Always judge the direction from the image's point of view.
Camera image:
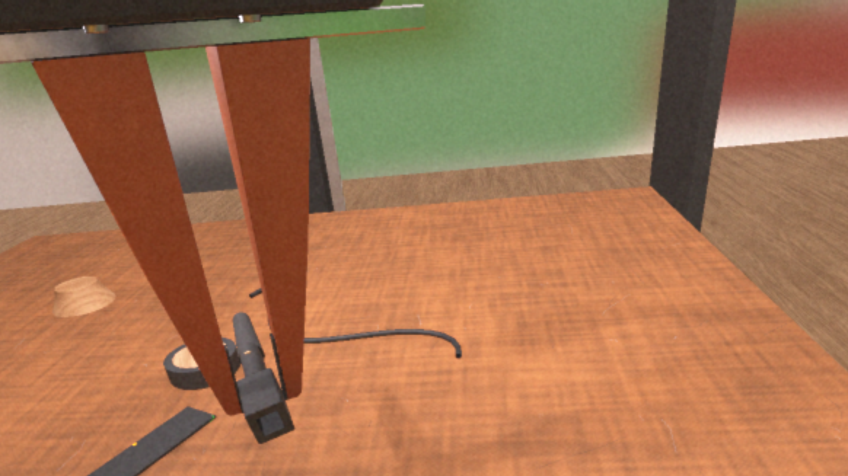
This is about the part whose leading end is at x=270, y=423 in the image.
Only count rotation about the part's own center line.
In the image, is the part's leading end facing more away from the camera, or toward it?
Toward
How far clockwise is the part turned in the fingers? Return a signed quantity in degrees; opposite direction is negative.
-10
